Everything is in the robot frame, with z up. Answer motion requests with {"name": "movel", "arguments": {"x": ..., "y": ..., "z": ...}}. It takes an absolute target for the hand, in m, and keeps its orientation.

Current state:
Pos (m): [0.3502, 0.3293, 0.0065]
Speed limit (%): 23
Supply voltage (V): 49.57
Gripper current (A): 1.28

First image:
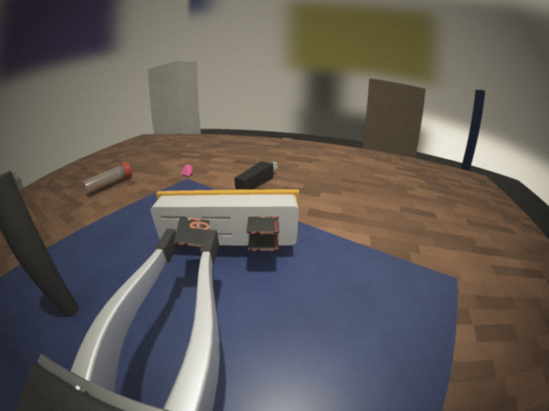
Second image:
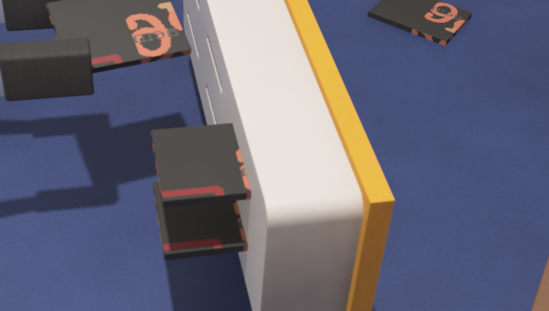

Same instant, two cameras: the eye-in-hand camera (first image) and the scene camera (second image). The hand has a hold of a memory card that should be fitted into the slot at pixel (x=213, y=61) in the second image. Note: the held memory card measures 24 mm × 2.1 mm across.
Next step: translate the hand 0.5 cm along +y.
{"name": "movel", "arguments": {"x": 0.3502, "y": 0.3343, "z": 0.0065}}
